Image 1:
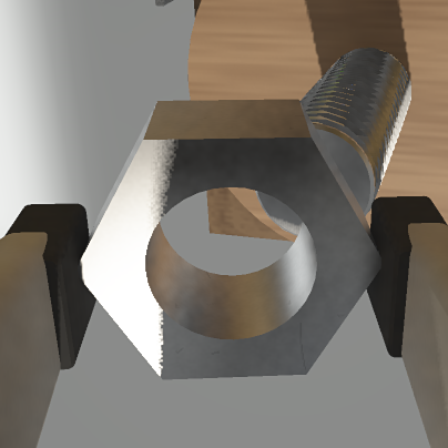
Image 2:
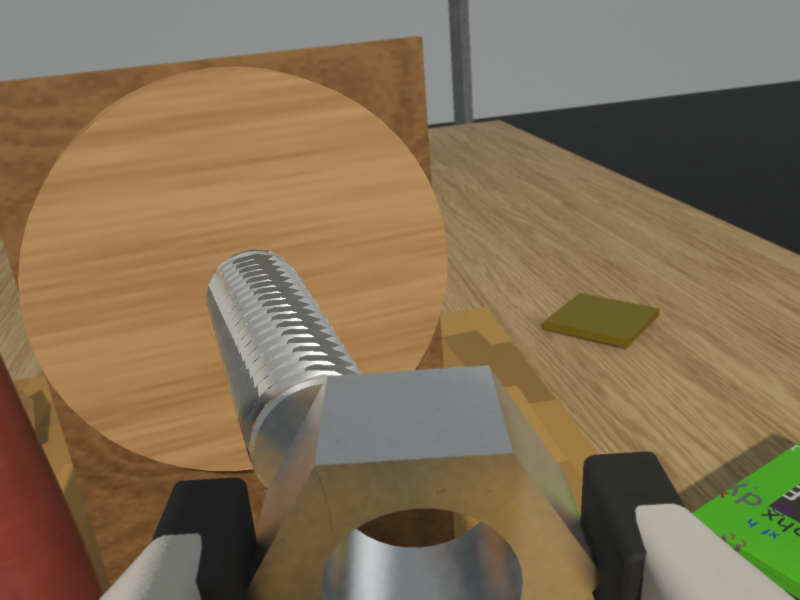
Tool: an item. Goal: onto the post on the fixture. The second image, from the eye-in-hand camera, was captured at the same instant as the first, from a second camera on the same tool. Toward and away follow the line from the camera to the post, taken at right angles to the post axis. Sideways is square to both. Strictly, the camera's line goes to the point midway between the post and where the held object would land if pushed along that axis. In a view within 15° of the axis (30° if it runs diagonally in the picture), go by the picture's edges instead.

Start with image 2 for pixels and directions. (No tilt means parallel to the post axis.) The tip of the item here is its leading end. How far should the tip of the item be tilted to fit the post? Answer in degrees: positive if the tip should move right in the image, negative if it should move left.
-17°
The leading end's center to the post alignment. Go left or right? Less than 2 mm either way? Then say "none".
left
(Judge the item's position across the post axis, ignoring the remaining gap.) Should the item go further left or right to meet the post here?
left
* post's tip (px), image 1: (312, 185)
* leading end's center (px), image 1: (231, 211)
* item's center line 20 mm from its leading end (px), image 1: (231, 265)
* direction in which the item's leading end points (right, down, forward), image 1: [-0.07, -0.42, 0.90]
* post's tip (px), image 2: (321, 443)
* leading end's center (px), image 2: (415, 483)
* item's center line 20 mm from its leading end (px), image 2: (422, 586)
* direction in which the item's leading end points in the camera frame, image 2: [-0.02, -0.40, 0.92]
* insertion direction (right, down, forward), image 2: [-0.33, -0.35, 0.88]
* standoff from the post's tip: 15.6 mm
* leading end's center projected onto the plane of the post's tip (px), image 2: (382, 429)
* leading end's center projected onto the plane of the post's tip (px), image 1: (257, 178)
